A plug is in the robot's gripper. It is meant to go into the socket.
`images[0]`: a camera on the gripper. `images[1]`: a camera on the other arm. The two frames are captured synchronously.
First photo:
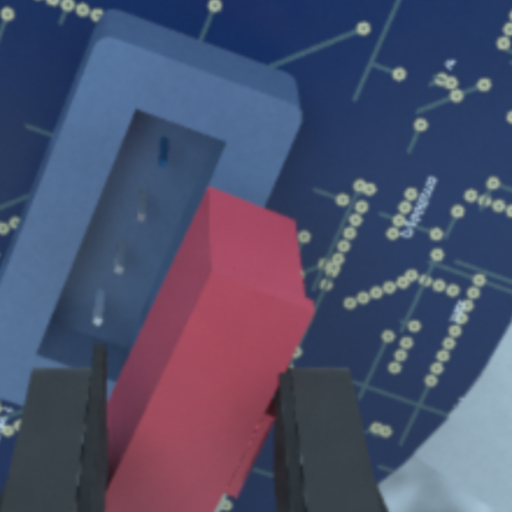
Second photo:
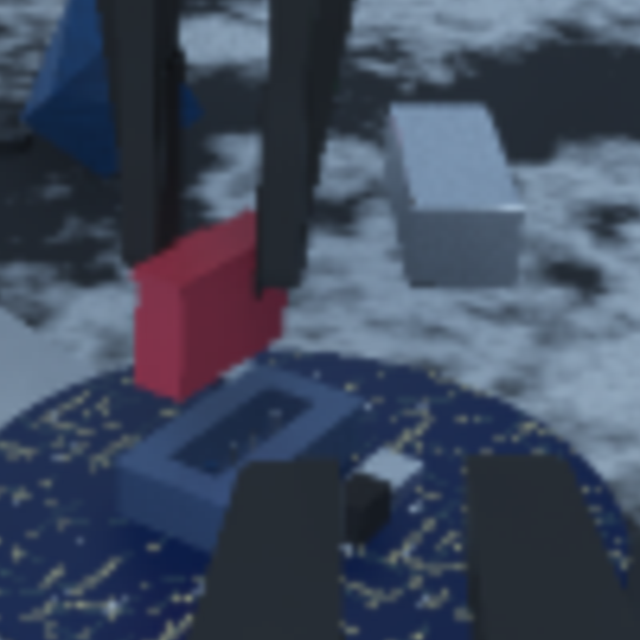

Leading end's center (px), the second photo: (212, 361)
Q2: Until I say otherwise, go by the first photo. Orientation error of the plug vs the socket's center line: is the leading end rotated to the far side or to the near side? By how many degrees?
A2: 0 degrees
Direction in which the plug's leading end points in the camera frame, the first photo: [0.00, -0.30, 0.95]
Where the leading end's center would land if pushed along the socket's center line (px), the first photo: (192, 281)
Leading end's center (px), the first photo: (192, 325)
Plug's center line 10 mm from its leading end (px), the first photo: (192, 378)
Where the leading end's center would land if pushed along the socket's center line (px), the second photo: (210, 413)
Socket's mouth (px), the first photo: (129, 250)
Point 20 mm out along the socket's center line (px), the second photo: (248, 314)
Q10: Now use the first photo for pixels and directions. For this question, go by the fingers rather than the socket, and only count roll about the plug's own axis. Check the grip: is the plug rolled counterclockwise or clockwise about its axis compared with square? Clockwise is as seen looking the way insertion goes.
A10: Clockwise
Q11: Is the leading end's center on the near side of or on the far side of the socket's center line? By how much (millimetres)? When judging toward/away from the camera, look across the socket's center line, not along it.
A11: Far side, 3 mm
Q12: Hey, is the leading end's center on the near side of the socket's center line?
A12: No
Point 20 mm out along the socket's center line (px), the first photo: (121, 348)
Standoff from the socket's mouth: 9 mm
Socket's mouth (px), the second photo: (244, 429)
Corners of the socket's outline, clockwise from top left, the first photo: (135, 108), (226, 141), (123, 385), (35, 354)
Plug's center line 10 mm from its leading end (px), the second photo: (213, 303)
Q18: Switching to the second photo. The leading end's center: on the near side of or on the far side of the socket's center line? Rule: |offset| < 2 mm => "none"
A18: Far side
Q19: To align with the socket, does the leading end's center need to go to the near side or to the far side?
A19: Near side
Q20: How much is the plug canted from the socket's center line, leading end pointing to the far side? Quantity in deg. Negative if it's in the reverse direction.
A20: 0
